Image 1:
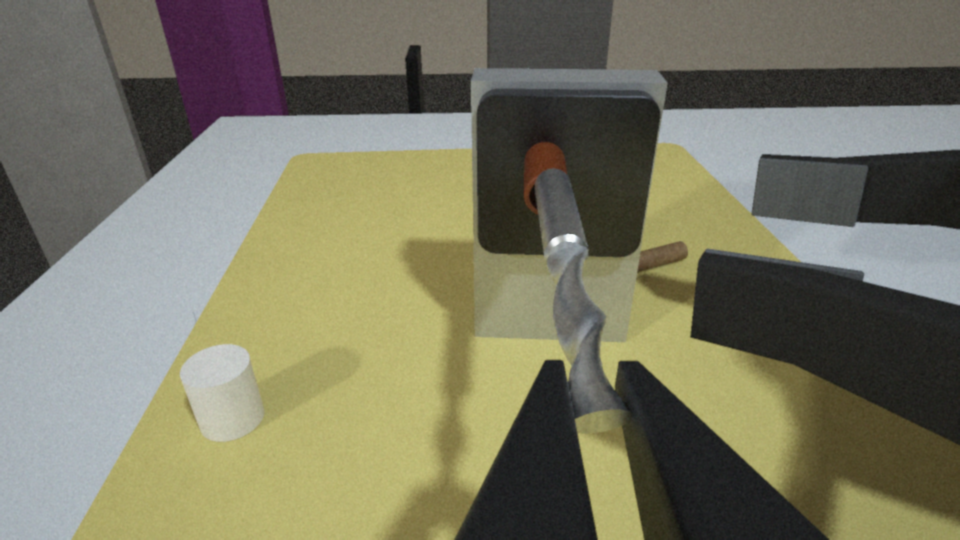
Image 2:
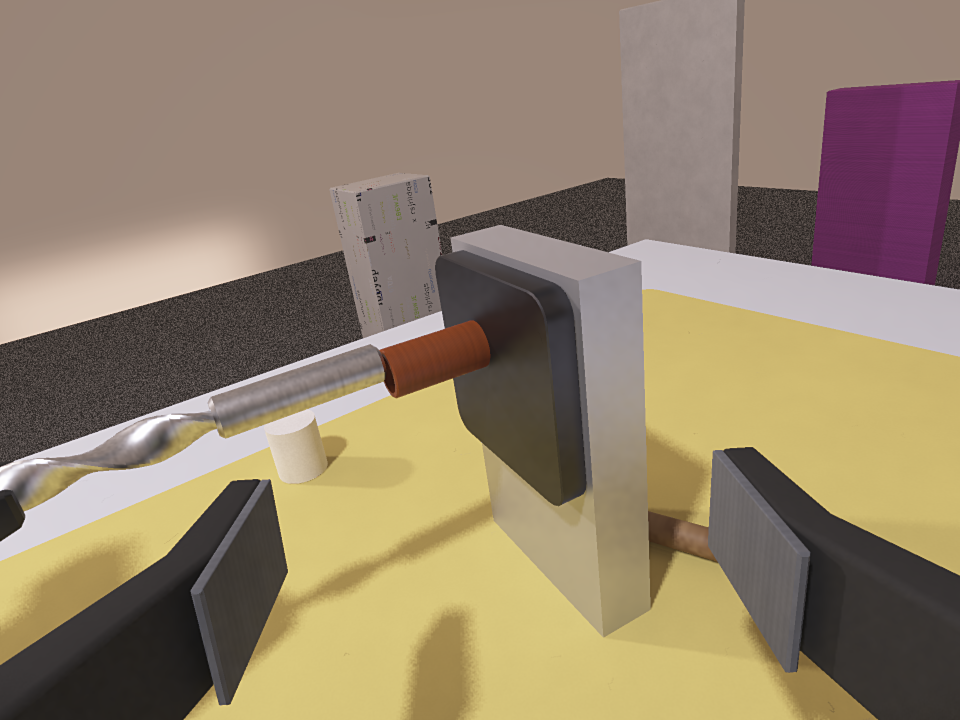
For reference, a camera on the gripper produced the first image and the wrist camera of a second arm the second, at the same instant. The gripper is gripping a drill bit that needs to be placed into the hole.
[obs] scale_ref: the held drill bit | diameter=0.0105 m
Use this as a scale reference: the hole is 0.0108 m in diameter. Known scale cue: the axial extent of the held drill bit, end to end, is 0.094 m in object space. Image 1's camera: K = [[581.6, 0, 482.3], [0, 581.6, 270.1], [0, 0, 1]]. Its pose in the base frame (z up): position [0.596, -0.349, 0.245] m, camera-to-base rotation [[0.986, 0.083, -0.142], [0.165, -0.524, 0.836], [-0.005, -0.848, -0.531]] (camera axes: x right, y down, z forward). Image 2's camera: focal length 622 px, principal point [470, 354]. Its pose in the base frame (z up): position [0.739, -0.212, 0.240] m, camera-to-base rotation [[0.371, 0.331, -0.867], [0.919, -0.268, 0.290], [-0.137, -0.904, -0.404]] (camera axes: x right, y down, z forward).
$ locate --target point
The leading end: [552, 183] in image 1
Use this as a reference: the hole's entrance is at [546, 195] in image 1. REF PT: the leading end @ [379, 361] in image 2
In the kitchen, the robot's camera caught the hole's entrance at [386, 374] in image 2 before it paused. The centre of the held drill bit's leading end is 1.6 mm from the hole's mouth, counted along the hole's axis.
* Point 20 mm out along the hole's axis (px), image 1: [548, 226]
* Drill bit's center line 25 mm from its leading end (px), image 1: [560, 222]
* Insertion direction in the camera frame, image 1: [0.06, -0.53, 0.85]
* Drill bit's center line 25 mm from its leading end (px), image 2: [286, 394]
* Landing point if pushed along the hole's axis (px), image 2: [385, 360]
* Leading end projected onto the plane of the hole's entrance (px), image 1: [552, 181]

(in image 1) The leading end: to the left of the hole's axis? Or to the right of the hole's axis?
Right

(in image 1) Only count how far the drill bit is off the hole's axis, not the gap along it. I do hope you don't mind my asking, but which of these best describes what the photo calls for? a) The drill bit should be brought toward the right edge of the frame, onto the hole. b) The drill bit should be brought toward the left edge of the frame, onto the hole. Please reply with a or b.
b

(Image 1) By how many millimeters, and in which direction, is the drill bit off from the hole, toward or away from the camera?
4.5 mm toward the camera

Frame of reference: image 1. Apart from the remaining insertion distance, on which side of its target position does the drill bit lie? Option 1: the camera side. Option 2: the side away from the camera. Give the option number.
1

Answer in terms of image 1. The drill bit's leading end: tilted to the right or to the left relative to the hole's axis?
Left

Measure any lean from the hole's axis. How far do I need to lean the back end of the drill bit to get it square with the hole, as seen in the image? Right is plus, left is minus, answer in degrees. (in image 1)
-3°

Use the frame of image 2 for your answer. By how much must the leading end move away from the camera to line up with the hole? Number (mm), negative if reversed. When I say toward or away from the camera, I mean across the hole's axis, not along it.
3.1

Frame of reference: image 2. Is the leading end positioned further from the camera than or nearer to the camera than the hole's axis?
Nearer

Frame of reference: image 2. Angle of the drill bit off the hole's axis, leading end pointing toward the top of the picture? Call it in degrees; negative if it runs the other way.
1
